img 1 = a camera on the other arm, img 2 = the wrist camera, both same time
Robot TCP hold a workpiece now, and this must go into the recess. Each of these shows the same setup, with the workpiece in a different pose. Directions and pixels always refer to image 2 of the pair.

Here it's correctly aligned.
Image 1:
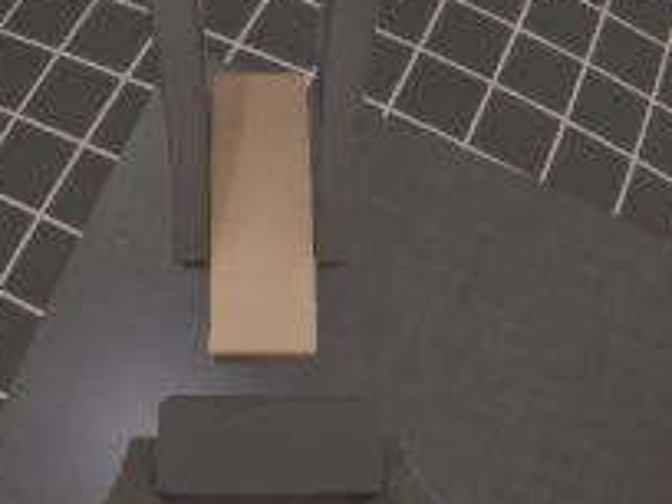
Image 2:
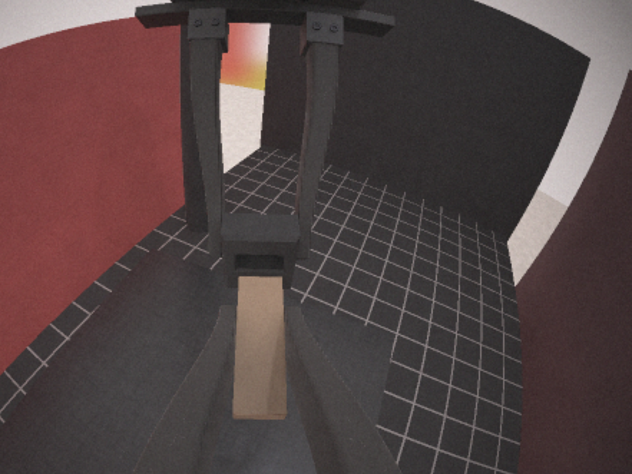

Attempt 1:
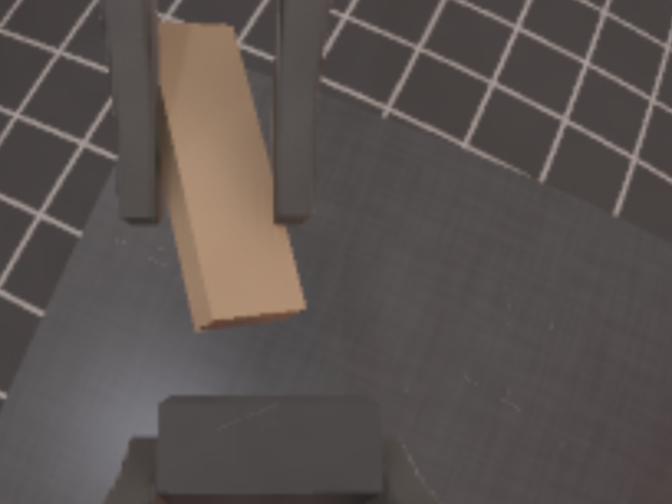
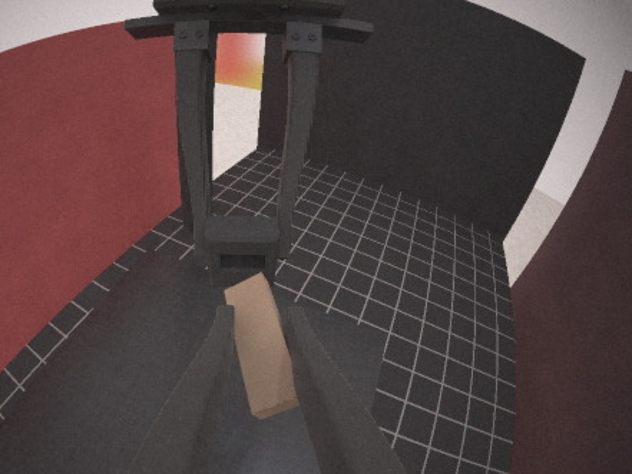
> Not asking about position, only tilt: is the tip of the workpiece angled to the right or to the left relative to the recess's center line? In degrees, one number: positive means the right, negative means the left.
-13
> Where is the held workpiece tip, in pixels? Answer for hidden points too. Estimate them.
[246, 285]

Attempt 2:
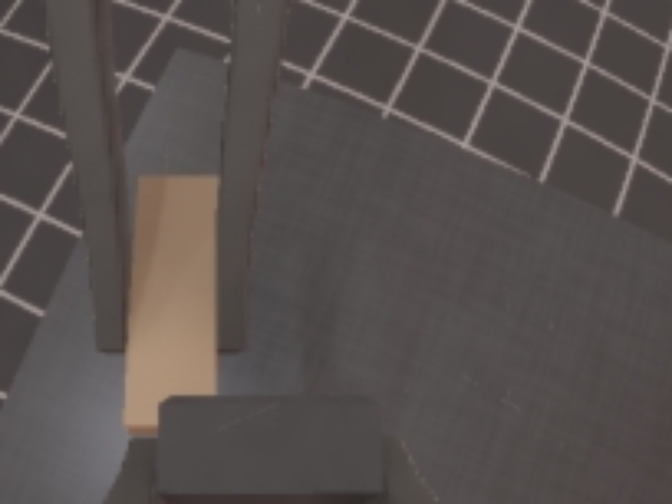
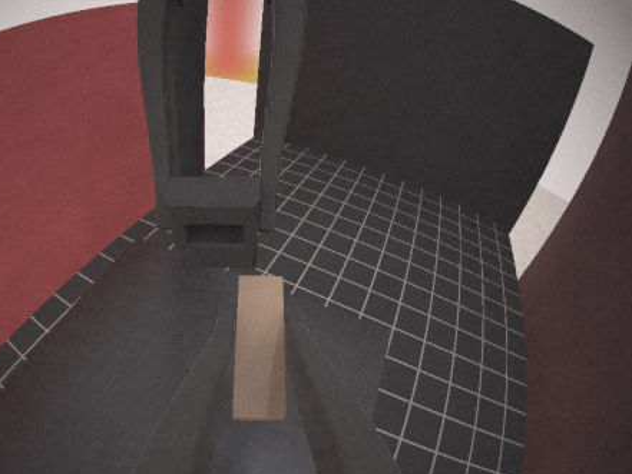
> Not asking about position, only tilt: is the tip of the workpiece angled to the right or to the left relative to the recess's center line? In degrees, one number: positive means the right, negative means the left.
0
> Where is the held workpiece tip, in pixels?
[260, 280]

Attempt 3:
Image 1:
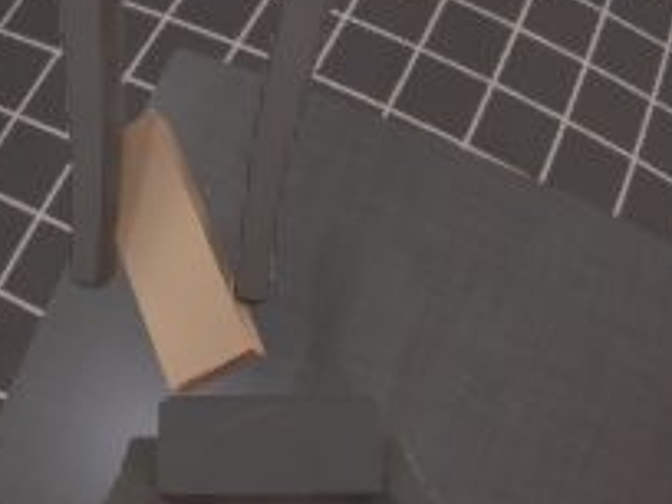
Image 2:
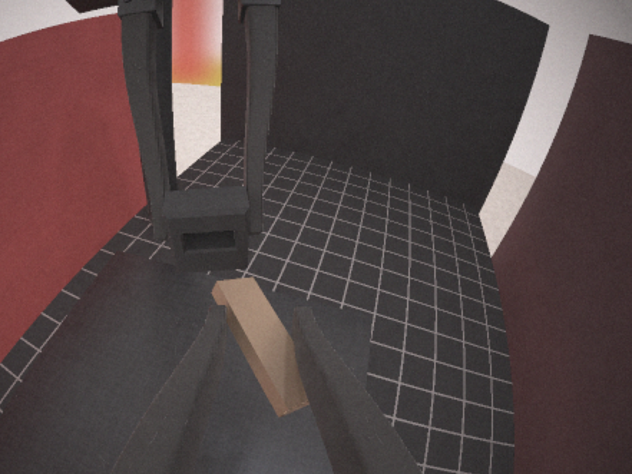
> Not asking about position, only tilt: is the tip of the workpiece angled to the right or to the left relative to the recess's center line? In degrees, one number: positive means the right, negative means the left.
-21
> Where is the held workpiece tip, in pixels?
[232, 284]
